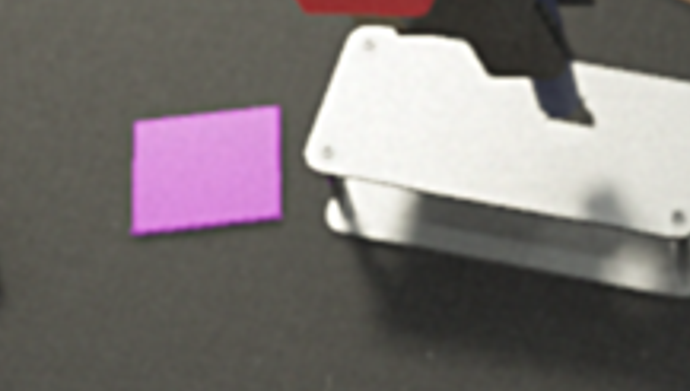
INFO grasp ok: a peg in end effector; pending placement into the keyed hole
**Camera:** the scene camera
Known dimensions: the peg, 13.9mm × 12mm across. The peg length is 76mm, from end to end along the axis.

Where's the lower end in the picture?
[558, 98]

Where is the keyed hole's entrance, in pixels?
[570, 123]

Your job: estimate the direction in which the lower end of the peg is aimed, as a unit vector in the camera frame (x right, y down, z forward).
[0.08, 0.51, 0.85]

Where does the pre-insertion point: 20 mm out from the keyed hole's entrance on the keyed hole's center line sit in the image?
[563, 82]

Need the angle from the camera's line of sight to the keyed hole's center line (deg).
32.7°

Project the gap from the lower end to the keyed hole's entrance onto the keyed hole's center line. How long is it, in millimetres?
20 mm

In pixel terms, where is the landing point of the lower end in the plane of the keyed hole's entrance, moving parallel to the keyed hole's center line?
[565, 139]

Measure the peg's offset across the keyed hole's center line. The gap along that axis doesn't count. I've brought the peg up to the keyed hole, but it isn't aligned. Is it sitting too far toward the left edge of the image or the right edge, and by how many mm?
The left edge, 2 mm

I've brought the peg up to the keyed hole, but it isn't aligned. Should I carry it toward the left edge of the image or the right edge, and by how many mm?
The right edge, 2 mm

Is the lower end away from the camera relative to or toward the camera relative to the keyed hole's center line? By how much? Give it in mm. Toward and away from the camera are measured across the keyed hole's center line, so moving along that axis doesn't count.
toward, 5 mm
